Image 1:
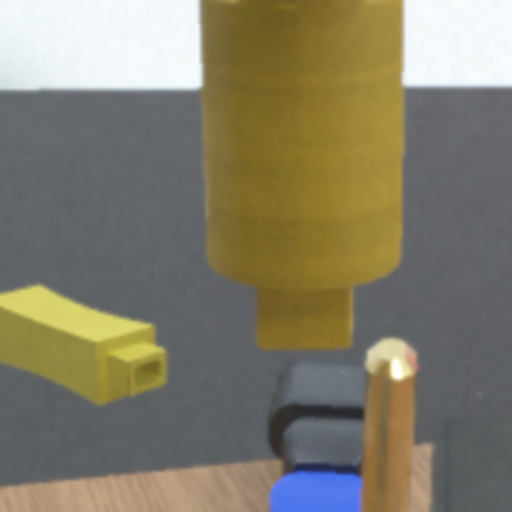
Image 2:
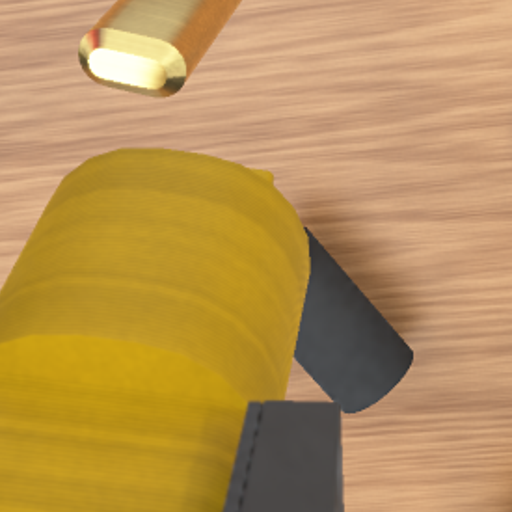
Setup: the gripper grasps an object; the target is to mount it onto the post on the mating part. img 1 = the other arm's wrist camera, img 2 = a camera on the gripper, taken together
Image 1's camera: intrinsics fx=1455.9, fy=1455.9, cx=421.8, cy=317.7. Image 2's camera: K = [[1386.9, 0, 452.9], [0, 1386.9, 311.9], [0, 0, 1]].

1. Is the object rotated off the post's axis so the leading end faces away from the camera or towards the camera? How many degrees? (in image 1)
4° away
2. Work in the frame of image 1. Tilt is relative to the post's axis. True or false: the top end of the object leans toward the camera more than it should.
True
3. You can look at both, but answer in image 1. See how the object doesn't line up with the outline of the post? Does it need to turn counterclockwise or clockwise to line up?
clockwise
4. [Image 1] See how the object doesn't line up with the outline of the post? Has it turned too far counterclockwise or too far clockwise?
counterclockwise
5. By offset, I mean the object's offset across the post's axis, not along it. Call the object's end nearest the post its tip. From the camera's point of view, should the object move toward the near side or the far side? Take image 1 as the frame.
Toward the far side.
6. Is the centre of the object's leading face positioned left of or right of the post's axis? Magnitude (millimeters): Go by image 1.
10.8 mm left
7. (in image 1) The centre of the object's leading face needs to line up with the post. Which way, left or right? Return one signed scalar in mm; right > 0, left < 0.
10.8
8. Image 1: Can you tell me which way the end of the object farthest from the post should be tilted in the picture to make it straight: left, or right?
Right
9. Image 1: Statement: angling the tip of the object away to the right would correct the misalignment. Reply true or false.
false
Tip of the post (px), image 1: x=392, y=349
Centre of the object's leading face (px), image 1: x=305, y=323
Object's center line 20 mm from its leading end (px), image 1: x=304, y=161
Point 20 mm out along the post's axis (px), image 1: x=399, y=196
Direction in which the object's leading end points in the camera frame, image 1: [-0.02, 0.92, 0.39]
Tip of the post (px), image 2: x=127, y=68
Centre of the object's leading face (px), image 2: x=194, y=206
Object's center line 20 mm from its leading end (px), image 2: x=155, y=313
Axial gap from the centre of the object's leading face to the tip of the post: 6.2 mm
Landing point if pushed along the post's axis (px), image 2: x=208, y=180
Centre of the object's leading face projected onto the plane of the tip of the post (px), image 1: x=304, y=372
